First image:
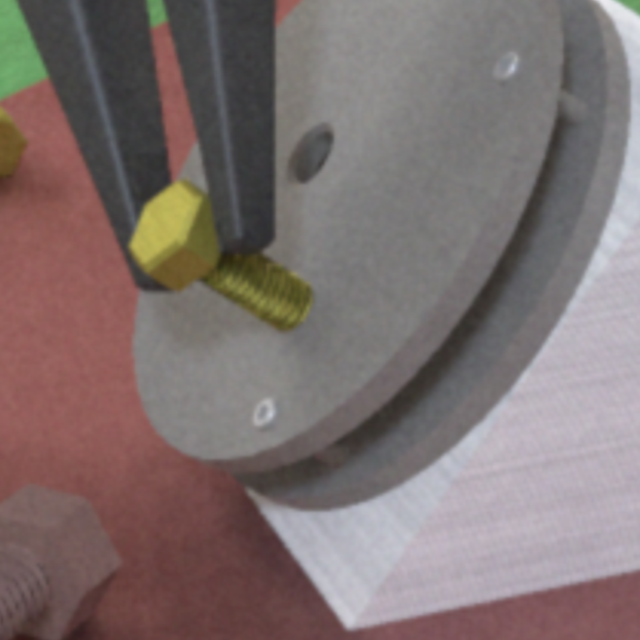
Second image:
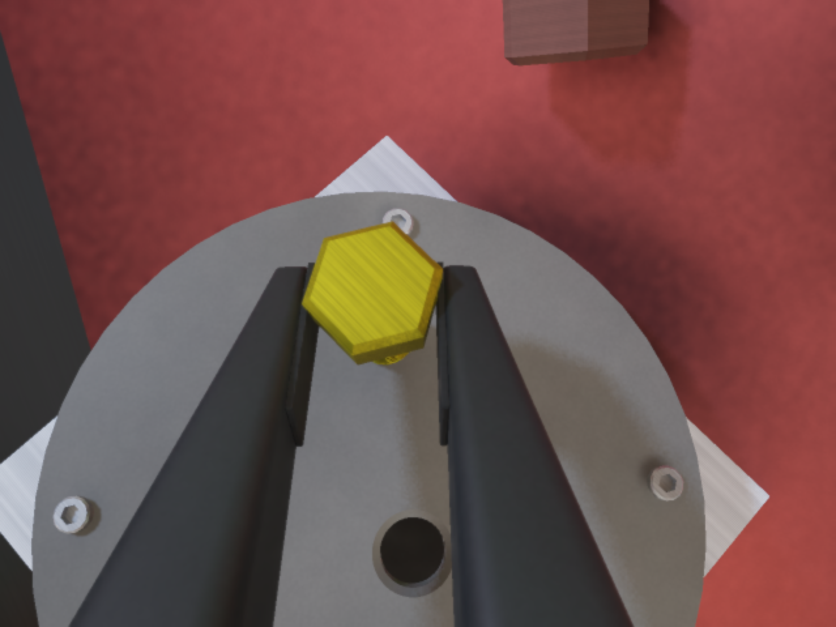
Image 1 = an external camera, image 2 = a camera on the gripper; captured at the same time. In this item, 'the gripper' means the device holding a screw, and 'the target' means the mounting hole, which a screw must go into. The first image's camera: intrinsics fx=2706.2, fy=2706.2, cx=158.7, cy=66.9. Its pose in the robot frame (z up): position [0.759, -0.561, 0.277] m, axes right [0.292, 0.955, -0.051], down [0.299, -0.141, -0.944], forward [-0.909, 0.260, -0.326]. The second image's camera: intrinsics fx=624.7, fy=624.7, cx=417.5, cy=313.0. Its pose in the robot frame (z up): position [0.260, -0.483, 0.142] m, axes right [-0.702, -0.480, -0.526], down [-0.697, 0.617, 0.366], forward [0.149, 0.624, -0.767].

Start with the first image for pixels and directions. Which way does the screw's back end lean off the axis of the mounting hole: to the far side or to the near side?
Near side
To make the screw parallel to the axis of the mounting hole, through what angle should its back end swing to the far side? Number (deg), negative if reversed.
+2
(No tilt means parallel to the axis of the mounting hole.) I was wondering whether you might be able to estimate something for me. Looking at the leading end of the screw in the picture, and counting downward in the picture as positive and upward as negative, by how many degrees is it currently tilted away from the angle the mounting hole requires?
+2°
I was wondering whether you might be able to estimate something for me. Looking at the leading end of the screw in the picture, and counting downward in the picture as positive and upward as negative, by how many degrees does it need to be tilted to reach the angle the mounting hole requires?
-2°
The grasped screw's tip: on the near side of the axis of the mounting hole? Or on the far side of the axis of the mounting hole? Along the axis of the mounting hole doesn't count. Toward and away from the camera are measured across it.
Near side
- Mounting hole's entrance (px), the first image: (310, 154)
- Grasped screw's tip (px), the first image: (295, 308)
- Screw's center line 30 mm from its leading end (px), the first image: (186, 238)
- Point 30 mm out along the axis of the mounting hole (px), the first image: (202, 87)
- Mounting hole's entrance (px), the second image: (413, 552)
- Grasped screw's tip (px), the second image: (385, 336)
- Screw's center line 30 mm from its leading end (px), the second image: (375, 296)
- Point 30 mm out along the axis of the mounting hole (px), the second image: (420, 578)
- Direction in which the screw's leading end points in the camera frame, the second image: [0.00, 0.25, 0.97]
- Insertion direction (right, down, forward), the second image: [-0.04, 0.25, 0.97]
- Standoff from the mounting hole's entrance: 0.4 mm
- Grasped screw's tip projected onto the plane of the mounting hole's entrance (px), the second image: (385, 337)
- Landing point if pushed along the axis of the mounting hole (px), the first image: (297, 309)
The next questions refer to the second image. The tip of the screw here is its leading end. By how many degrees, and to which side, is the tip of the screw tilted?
3° to the right
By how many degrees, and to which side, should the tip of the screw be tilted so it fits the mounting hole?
3° to the left
